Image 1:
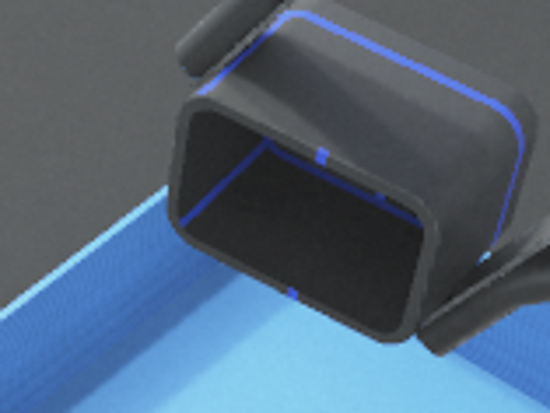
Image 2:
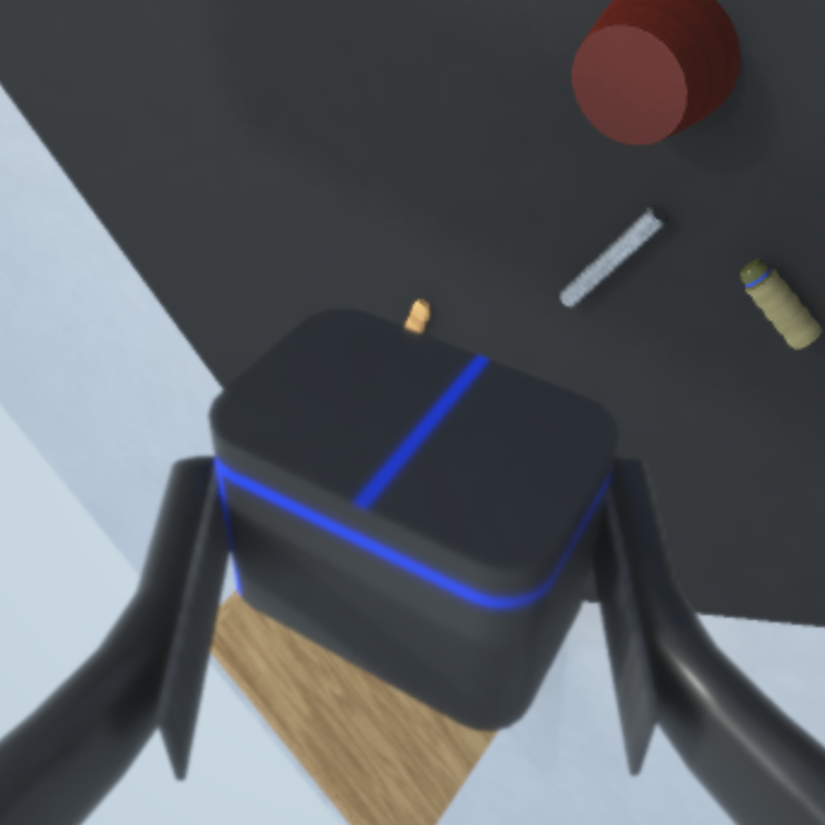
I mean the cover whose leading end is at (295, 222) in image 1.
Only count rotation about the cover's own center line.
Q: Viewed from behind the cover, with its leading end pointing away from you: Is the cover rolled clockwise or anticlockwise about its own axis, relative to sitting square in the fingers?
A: clockwise
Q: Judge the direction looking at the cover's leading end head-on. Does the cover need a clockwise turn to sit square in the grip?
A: yes
